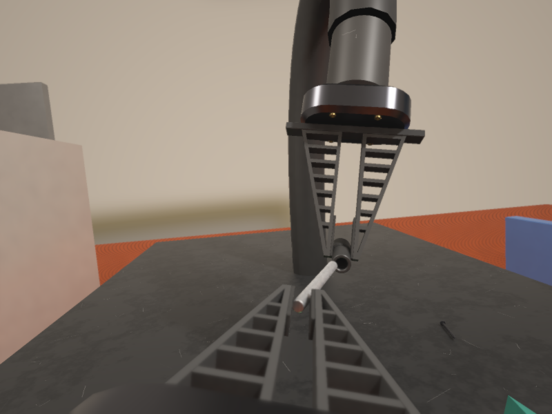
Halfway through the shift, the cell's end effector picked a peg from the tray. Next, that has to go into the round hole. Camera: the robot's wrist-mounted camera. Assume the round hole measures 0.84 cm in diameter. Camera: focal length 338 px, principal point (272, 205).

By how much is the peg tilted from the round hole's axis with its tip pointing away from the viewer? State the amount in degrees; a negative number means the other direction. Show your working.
Tip at (332, 265)
50 mm back along its center line: (312, 289)
If it were straight, that would be at (331, 293)
The difference has a component of 2.9 px toward the viewer
At about 1.81 px/mm, that's 2.9 / 1.81 = 1.6 mm
Its back end leans asin(1.6 / 50) = 2° that way, so its tip points away from the viewer
Answer: +2

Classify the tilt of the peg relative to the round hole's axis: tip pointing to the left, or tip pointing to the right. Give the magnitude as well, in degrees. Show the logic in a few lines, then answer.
Tip at (332, 265)
50 mm back along its center line: (312, 289)
If it were straight, that would be at (331, 293)
The difference has a component of 19.3 px to the left
At about 1.9 px/mm, that's 19.3 / 1.9 = 10.2 mm
Its back end leans asin(10.2 / 50) = 12° that way, so its tip points to the right
Answer: 12° right

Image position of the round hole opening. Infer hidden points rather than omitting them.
(341, 264)

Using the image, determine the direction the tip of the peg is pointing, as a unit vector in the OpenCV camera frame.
[0.38, -0.09, 0.92]

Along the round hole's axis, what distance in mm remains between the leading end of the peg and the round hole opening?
7.5 mm

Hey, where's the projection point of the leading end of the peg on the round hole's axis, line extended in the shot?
(341, 267)

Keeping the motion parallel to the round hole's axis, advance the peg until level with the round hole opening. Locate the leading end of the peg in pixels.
(332, 262)
